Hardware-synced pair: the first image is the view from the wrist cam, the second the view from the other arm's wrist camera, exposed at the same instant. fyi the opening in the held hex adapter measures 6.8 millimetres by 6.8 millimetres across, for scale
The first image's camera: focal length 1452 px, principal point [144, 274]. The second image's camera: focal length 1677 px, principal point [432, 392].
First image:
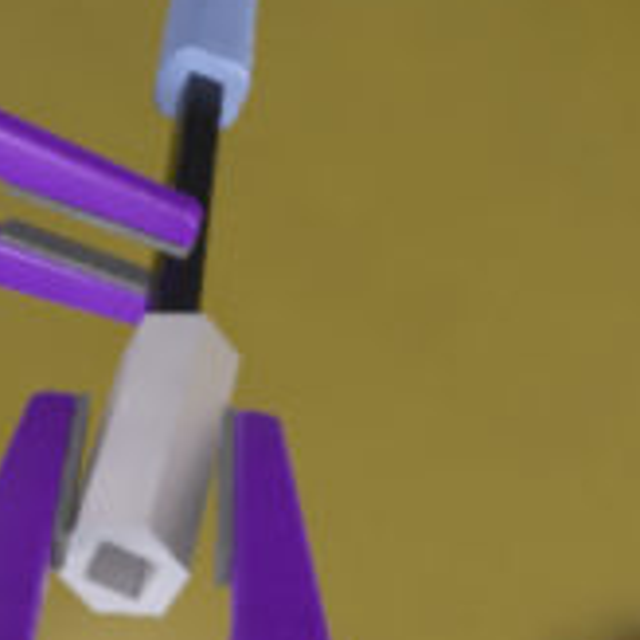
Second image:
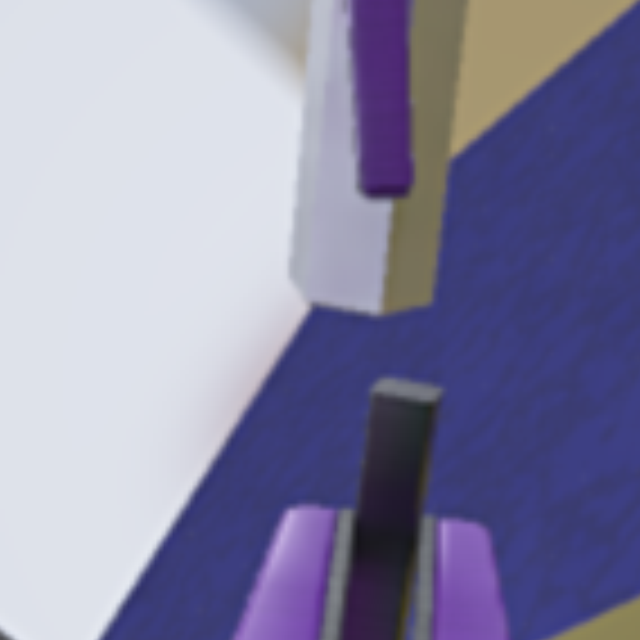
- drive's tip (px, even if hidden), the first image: [167, 341]
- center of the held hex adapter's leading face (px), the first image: [181, 353]
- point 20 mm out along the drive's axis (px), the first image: [153, 449]
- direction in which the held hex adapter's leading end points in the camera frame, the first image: [0.20, -0.57, 0.80]
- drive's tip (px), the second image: [407, 389]
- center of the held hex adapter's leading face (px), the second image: [359, 292]
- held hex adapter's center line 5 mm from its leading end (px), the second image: [364, 244]
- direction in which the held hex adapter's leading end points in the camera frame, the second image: [-0.11, 0.93, 0.35]
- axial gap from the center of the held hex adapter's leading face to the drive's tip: 8.9 mm
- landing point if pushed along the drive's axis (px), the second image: [347, 378]
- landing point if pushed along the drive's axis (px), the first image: [186, 308]
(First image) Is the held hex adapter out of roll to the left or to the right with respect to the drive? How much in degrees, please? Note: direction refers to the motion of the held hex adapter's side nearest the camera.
right, 1°
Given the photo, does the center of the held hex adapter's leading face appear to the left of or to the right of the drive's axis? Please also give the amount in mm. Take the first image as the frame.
right, 1.9 mm
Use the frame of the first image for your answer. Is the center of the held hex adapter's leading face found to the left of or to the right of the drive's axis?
right
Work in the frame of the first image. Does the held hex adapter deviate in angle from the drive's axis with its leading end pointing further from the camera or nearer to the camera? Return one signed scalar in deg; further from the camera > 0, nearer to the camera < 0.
2
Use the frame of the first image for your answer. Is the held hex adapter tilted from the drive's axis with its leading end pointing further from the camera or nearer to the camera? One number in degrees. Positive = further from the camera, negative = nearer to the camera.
2
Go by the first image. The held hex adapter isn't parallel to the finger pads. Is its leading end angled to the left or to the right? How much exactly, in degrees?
right, 7°
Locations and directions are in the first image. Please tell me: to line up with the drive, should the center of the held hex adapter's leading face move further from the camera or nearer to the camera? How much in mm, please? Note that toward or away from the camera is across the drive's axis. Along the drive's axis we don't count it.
further, 6.0 mm
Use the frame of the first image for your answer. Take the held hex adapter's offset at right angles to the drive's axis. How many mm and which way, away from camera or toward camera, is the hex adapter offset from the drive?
6.0 mm toward the camera.
